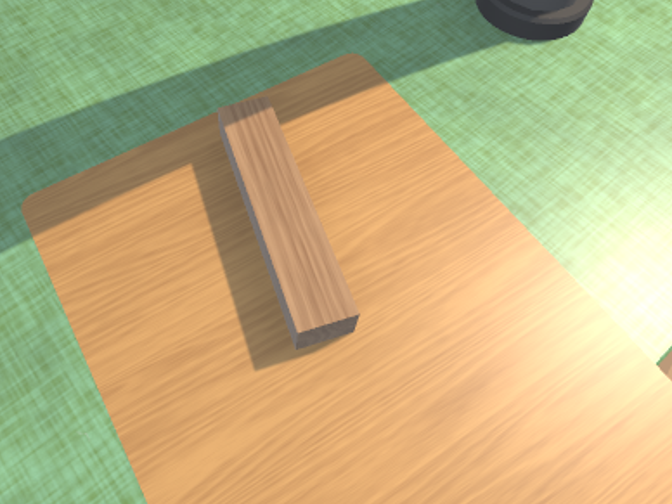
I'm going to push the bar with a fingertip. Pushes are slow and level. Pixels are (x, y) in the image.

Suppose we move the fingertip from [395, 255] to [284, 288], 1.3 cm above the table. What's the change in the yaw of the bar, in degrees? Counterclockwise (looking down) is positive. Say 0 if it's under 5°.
-24
